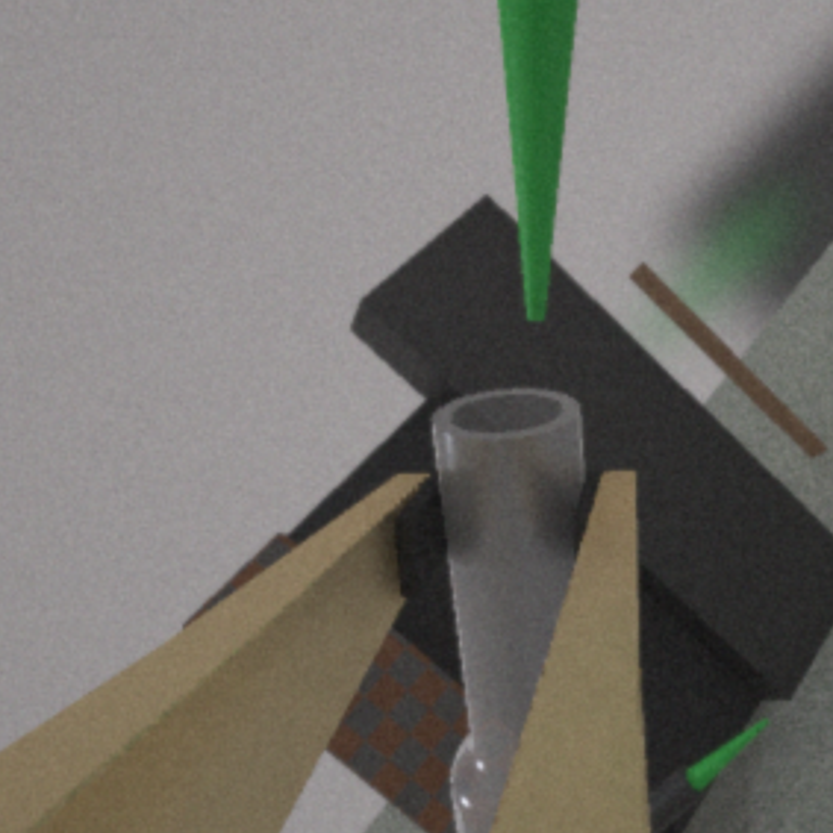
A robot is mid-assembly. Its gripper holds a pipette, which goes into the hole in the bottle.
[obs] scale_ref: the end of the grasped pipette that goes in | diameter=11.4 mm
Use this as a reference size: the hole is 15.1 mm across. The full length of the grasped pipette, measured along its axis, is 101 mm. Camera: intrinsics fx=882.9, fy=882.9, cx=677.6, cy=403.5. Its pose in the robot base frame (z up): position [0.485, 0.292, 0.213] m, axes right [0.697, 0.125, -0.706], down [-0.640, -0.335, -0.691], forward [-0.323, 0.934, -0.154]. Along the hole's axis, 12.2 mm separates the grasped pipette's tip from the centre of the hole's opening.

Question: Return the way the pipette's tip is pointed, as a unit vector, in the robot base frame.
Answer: [-0.76, 0.05, -0.65]
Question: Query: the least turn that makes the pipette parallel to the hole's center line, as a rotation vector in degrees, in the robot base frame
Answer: [-2, -6, 2]
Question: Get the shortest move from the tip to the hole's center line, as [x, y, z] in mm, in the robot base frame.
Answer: [-2.9, -3.3, 2.9]
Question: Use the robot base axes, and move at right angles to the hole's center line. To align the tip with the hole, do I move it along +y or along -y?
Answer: -y
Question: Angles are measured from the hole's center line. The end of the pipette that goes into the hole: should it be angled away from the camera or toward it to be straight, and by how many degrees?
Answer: Toward the camera, 4°
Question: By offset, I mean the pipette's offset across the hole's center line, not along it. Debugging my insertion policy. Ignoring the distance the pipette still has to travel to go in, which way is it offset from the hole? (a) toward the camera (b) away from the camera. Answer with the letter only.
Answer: b
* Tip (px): [536, 318]
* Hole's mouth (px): [506, 412]
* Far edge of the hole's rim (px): [506, 394]
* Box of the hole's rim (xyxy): [449, 394, 562, 432]
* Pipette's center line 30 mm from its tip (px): [537, 80]
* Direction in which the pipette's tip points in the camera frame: [-0.07, 0.92, 0.39]
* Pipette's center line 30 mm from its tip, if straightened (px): [517, 79]
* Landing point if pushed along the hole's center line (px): [542, 404]
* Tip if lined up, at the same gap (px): [498, 324]
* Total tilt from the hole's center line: 6°
